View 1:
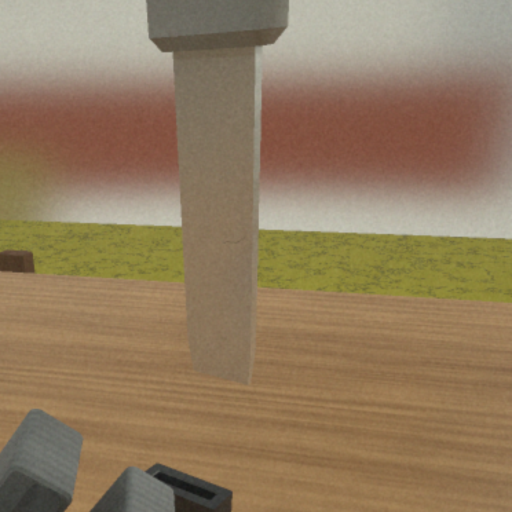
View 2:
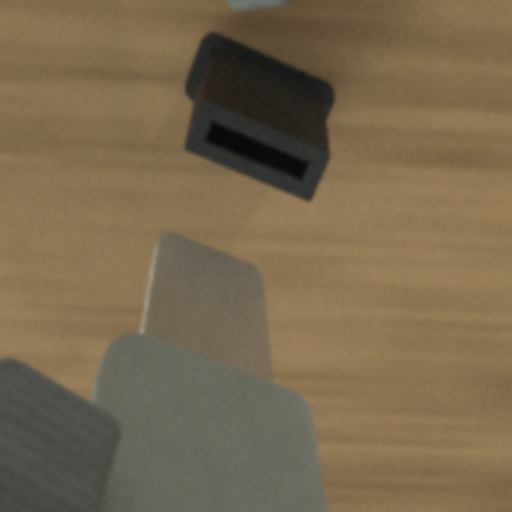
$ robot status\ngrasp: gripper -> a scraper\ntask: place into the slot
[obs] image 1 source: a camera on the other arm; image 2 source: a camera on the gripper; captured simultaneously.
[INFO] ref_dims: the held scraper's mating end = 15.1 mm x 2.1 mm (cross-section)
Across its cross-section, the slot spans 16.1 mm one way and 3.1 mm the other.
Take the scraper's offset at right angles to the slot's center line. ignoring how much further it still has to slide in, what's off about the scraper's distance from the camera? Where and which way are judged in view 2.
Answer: it's too far

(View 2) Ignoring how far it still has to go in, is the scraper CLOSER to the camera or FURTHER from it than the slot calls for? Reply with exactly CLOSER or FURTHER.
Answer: FURTHER

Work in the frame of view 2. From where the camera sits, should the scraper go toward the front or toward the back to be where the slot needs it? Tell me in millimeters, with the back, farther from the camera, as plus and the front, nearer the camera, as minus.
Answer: -7.6 mm

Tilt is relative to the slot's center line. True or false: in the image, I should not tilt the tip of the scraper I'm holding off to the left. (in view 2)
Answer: True

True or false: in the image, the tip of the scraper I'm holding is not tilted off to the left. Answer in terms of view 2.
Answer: False

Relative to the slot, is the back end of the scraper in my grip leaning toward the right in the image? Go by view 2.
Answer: Yes

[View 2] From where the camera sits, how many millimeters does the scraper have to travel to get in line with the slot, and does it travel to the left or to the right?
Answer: 5.9 mm, to the right

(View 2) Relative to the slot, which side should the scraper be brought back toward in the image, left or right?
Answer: Right

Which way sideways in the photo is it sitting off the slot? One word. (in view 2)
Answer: left

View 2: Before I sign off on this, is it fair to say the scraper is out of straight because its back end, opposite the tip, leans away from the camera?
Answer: No
